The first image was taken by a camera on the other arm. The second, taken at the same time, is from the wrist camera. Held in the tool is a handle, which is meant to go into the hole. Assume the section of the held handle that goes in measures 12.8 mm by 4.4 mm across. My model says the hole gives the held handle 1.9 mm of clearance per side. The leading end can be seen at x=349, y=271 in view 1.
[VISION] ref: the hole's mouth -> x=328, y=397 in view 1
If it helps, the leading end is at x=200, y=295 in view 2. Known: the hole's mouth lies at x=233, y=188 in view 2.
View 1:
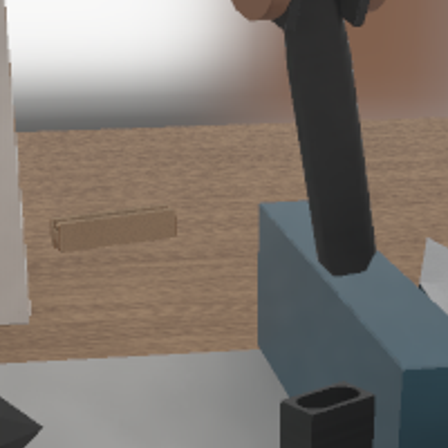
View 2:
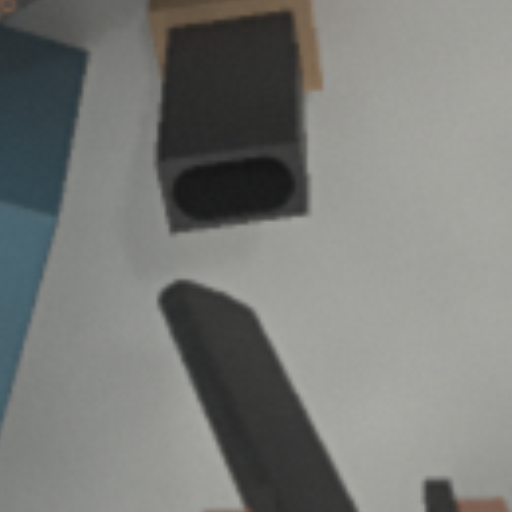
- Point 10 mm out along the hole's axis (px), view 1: x=329, y=356
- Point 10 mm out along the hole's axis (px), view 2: x=232, y=225
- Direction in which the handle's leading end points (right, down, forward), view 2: [-0.27, -0.57, 0.78]
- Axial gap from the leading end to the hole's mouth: 2.9 cm
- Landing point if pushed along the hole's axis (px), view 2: x=206, y=179
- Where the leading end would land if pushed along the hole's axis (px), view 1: x=344, y=396

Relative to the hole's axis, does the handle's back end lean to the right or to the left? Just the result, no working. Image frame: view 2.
Right

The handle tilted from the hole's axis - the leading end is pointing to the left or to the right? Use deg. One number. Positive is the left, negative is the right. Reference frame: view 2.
14

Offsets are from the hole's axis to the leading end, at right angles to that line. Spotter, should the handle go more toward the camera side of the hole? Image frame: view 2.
No

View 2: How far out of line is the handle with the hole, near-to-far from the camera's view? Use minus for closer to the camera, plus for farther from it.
-1 mm

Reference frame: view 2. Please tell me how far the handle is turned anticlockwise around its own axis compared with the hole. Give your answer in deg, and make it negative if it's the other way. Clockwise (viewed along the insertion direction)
-36

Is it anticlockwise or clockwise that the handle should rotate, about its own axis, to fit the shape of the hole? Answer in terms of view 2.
Anticlockwise

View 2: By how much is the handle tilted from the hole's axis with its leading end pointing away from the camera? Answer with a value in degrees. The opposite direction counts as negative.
5

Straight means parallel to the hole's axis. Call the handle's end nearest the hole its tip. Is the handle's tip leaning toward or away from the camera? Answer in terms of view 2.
It's leaning away from the camera.
